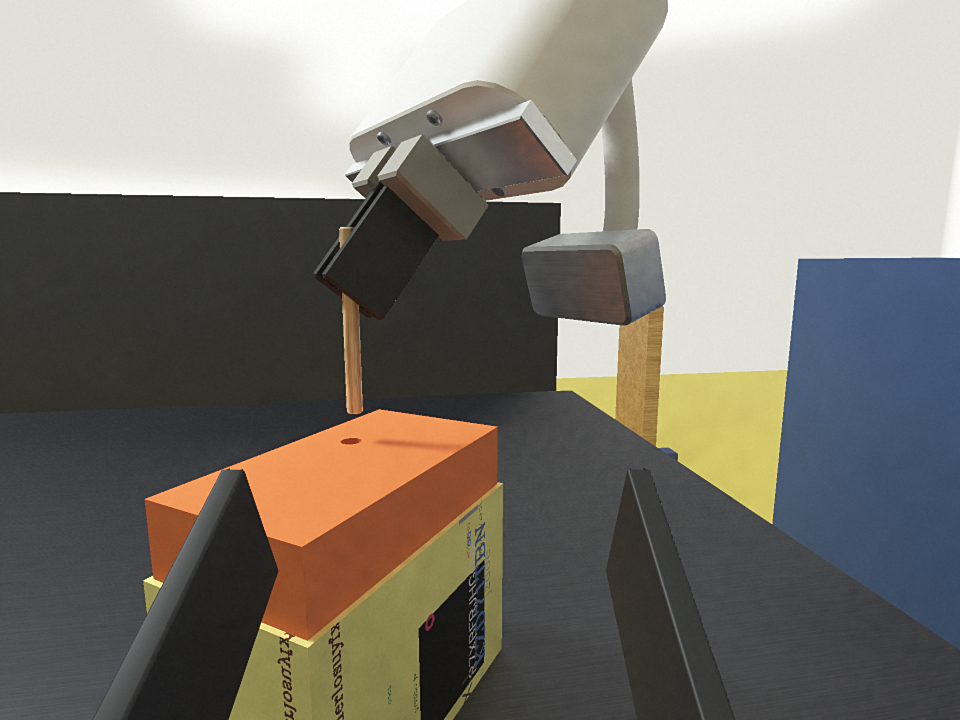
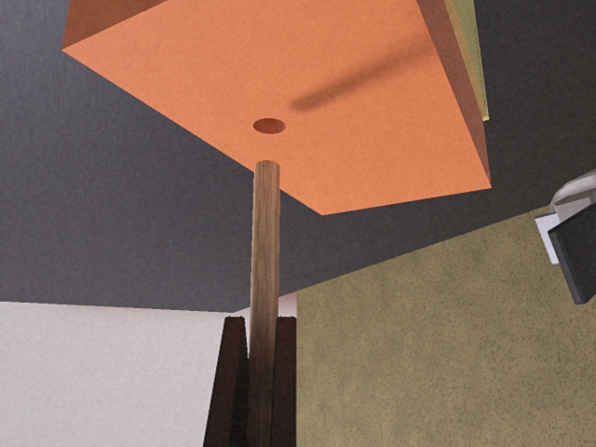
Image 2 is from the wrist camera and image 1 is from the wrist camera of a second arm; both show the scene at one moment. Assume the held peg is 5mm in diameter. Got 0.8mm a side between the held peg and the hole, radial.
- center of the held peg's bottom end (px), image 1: (354,412)
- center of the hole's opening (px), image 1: (351,441)
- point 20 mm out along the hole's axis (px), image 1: (348,380)
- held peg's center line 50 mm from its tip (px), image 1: (348,254)
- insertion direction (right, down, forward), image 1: [0.00, 0.98, 0.17]
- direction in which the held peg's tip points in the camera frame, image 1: [0.00, 0.98, 0.17]
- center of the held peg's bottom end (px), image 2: (267,164)
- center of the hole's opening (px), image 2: (269,126)
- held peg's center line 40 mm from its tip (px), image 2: (262,380)
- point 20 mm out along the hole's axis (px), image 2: (267,219)
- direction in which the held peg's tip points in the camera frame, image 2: [0.00, -0.96, 0.29]
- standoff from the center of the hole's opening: 9.3 mm
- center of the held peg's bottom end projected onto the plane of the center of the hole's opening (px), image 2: (268,122)
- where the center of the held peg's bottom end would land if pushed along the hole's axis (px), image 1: (356,440)
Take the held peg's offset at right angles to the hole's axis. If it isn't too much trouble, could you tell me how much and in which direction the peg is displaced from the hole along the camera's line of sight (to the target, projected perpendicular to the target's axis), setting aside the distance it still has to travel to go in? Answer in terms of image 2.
1.8 mm toward the camera
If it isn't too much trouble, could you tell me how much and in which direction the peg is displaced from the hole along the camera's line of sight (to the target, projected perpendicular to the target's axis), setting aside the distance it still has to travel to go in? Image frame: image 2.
1.8 mm toward the camera
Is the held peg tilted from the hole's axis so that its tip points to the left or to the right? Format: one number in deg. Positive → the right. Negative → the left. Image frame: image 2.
0
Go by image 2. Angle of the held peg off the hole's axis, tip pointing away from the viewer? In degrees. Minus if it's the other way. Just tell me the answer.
0
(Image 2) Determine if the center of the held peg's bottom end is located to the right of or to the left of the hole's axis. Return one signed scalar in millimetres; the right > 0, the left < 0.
-0.3
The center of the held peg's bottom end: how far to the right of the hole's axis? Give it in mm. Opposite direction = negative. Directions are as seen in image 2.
-0.3
